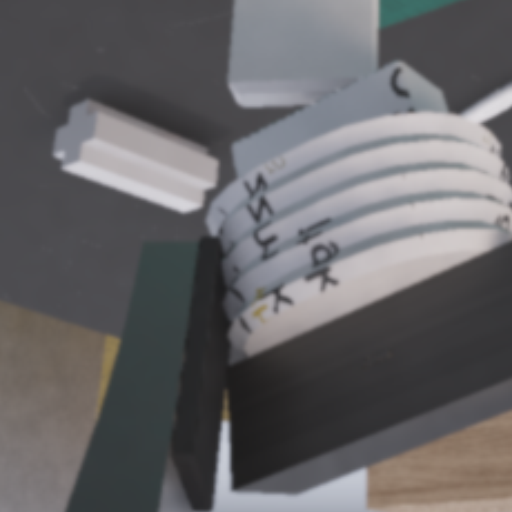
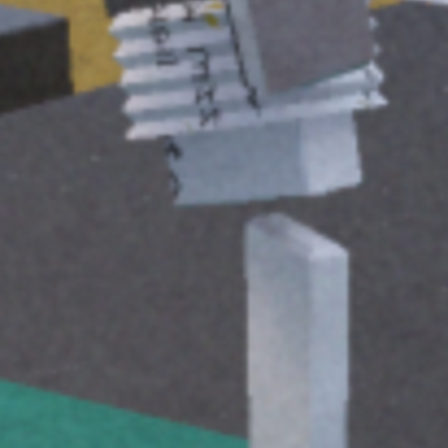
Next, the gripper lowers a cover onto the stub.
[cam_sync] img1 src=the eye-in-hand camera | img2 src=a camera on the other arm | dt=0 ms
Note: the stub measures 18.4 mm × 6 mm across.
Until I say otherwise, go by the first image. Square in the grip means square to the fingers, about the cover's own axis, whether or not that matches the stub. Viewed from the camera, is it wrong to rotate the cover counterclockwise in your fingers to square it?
Yes
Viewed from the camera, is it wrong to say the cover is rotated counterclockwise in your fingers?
No
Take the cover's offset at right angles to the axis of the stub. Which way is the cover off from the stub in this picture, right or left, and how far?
Right, 4.3 mm
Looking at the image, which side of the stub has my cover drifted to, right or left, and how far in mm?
Right, 4.3 mm
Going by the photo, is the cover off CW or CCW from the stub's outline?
It's off 23° CCW.
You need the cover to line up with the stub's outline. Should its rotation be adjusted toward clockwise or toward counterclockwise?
It should be adjusted toward clockwise.
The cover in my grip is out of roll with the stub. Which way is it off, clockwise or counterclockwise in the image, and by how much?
Counterclockwise, by 23°.
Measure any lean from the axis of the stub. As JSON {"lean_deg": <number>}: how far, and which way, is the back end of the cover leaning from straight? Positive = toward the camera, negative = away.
{"lean_deg": 3}
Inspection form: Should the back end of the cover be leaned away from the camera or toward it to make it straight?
The back end should be leaned 3° away from the camera.
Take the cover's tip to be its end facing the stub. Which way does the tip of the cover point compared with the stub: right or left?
Left
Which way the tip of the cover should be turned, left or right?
It should be turned to the right.
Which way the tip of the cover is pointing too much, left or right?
It points too much to the left.
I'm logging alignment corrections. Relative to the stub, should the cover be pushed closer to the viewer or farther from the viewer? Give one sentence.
It should be pushed farther from the viewer.
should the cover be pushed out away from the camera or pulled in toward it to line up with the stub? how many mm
pushed out away from the camera, 2.6 mm
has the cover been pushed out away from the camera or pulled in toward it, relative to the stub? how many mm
pulled in toward the camera, 2.6 mm
